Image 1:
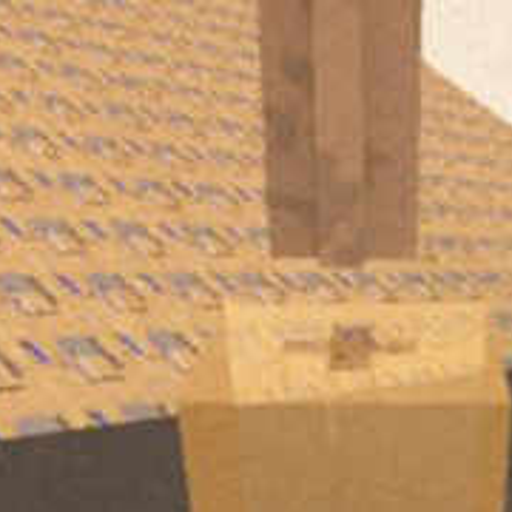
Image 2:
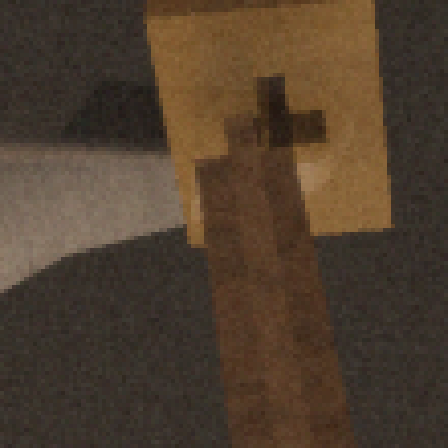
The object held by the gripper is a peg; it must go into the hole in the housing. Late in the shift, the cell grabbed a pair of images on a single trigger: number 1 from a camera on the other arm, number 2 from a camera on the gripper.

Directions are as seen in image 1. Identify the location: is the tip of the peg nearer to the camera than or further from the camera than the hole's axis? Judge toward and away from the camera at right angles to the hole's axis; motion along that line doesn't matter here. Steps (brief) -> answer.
Image 1: tip at [344, 256], hole at [350, 347]
Image 2: tip at [245, 167], hole at [276, 130]
Let g be the gap along the axis, d the offset away from image 1's camera, and s the offset to the right in image 1
s ≈ -0.2 mm
In image 1 it looks 5.2 mm out along the axis: 0.95 g + 0.31 d = 5.2
In image 2 it looks -2.7 mm across the axis (right is positive): 0.99 d + 0.17 s = -2.7
Solving: g = 6.4 mm, d = -2.7 mm
So: nearer
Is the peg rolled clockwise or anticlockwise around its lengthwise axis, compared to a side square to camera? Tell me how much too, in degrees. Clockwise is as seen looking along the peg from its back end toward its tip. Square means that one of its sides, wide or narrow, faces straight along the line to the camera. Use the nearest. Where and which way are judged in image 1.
3 deg clockwise
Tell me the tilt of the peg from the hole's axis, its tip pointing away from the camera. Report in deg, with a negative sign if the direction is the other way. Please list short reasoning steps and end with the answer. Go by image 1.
If it were straight, the peg would be seen about 76° from end-on
It's seen about 81° from end-on
Its back end leans 81 - 76 = 5° further from the camera, so its tip points nearer to the camera
So: -5
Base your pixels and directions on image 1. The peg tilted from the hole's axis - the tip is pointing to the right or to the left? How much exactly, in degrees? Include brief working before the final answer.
Tip at [344, 256]
10 mm back along its center line: [341, 59]
If it were straight, that would be at [338, 59]
The difference has a component of 3.6 px to the right
At about 18.44 px/mm, that's 3.6 / 18.44 = 0.2 mm
Its back end leans asin(0.2 / 10) = 1° that way, so its tip points to the left
So: 1 deg left
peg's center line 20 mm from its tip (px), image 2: [267, 293]
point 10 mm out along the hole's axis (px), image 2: [277, 186]
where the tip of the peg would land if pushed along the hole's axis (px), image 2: [245, 132]
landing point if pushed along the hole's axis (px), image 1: [347, 361]
